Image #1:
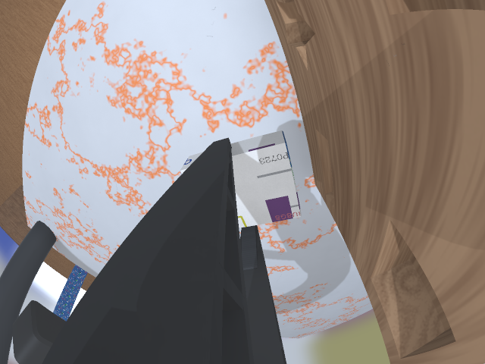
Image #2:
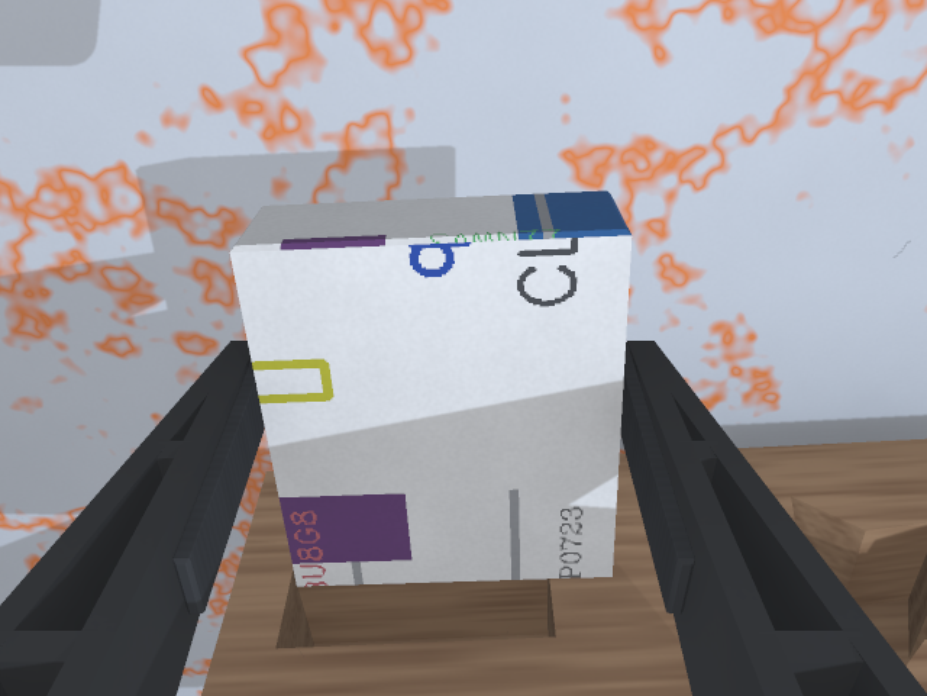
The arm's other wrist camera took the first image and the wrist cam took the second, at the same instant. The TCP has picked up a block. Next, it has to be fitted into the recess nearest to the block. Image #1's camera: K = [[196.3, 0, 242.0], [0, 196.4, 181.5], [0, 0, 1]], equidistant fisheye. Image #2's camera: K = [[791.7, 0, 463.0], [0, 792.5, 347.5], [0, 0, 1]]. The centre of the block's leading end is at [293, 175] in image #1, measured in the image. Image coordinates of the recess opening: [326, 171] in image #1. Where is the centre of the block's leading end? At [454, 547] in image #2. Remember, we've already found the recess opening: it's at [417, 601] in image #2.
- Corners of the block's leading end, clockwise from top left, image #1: [283, 131], [286, 143], [298, 198], [301, 215]
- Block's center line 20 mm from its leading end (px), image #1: [260, 183]
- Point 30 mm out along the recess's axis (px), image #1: [282, 185]
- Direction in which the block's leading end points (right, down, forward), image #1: [0.95, -0.21, -0.25]
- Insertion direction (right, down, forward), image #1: [0.94, -0.29, -0.17]
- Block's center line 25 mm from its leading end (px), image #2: [446, 425]
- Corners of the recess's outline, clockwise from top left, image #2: [292, 569], [547, 558], [555, 637], [275, 648]
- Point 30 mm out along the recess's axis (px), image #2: [399, 490]
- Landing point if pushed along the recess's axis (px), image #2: [463, 628]
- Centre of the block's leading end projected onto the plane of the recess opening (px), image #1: [329, 164]
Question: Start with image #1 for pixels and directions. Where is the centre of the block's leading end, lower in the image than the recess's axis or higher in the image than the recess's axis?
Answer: Higher
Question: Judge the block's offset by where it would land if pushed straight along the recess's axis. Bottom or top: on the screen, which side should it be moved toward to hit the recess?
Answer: bottom
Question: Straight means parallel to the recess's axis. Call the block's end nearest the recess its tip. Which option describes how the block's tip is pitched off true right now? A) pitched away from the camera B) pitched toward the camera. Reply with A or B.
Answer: B
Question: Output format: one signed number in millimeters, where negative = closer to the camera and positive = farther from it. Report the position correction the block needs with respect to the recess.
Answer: 10.5
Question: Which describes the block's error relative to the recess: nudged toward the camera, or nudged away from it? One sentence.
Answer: It's nudged toward the camera.
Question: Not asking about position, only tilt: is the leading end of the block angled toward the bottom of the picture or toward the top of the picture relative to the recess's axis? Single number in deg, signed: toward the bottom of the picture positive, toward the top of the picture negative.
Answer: 5
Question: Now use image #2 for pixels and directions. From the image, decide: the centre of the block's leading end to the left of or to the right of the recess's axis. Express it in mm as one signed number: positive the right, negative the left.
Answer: 8.0
